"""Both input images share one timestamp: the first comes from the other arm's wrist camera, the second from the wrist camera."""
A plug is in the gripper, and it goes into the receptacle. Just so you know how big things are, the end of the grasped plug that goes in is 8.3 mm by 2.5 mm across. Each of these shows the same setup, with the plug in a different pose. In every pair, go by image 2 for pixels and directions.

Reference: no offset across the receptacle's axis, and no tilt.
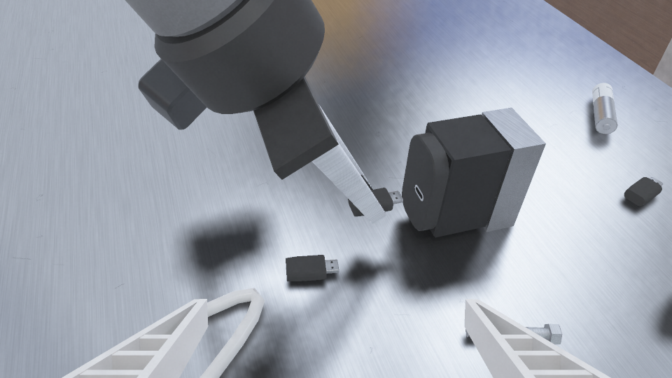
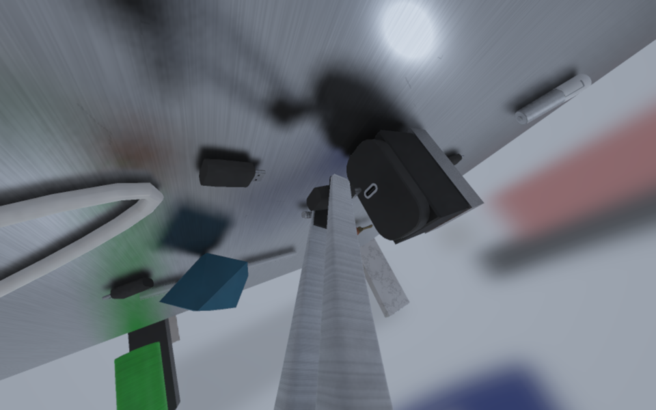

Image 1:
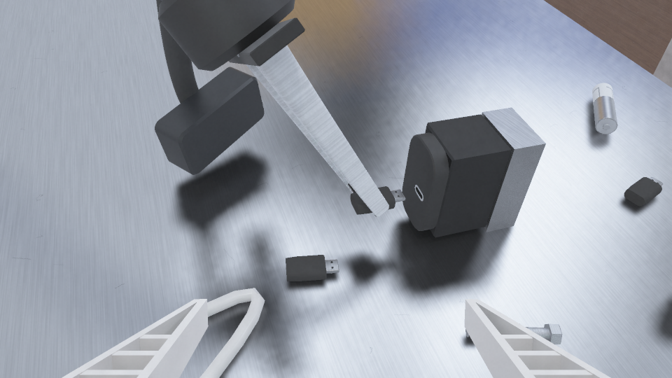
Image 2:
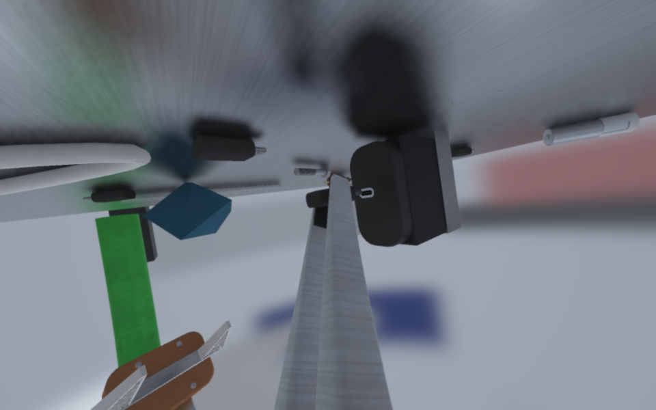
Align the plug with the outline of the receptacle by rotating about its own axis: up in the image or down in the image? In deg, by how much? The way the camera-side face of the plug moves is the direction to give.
down, 3 degrees
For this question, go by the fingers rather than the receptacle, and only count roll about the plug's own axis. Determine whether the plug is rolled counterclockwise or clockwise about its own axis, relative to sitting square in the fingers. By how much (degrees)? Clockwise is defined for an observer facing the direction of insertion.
clockwise, 26 degrees
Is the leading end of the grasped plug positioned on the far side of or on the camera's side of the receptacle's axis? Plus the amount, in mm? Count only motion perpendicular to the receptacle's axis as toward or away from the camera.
camera's side, 1.6 mm
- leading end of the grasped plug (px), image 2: (356, 193)
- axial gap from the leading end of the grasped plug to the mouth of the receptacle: 8.9 mm
